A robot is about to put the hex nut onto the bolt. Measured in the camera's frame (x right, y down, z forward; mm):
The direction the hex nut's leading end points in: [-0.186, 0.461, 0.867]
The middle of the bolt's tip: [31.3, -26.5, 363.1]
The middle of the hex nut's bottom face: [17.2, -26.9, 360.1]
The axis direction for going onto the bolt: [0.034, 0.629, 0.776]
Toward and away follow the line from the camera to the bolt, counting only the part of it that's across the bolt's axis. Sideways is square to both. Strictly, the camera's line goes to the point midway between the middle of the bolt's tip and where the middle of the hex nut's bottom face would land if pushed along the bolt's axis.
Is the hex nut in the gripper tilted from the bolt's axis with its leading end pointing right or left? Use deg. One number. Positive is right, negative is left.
-13

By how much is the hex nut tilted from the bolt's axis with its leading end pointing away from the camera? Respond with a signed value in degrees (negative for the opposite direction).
10

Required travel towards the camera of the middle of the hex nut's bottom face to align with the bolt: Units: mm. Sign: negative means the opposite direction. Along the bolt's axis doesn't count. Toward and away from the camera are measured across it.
-2.5

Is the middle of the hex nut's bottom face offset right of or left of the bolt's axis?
left
